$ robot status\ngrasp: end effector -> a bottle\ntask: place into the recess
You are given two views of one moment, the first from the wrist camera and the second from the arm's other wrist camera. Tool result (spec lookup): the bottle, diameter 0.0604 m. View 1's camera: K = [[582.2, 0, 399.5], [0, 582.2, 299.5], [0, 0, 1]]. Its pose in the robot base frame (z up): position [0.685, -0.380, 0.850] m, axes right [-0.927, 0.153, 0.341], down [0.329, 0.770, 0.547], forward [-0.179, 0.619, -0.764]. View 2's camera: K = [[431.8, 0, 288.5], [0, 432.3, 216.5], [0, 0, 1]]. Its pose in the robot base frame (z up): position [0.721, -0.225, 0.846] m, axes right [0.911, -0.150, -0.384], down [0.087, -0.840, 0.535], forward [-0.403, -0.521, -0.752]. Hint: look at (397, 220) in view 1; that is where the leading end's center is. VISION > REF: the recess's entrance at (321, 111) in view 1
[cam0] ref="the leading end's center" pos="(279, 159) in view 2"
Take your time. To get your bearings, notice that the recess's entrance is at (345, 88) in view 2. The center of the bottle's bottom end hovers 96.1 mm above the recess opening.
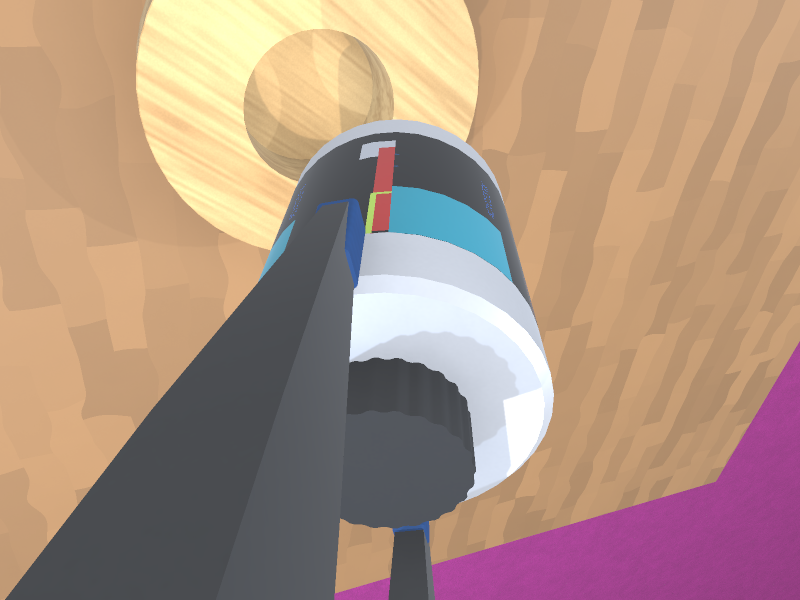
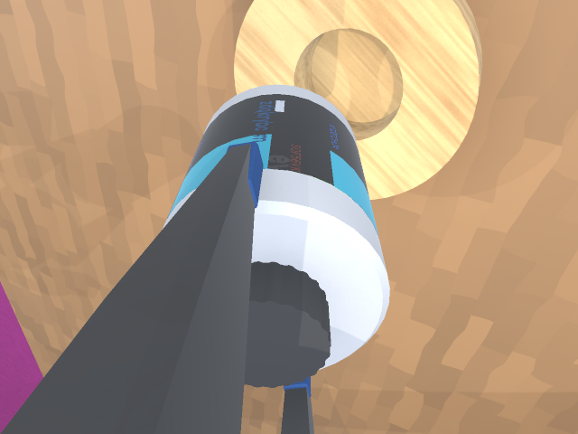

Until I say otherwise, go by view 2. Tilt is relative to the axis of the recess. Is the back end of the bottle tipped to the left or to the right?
right
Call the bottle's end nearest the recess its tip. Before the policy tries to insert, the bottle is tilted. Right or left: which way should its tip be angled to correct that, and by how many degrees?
Right, 21.3 degrees
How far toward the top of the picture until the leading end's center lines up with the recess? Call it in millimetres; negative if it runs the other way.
-2
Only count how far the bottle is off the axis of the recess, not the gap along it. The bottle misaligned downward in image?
No
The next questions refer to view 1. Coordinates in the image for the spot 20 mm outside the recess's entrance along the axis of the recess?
(334, 127)
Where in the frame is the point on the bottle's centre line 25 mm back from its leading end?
(395, 267)
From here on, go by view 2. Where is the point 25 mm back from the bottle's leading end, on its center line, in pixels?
(276, 194)
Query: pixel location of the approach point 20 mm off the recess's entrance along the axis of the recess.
(335, 100)
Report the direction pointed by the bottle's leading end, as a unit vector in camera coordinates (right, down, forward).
[0.02, -0.58, 0.81]
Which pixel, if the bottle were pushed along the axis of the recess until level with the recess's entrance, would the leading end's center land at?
(348, 84)
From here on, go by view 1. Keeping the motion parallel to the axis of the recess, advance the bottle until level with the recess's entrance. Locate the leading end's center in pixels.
(319, 118)
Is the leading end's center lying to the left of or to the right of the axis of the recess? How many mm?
1 mm left
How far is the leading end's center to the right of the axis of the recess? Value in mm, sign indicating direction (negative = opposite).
-1
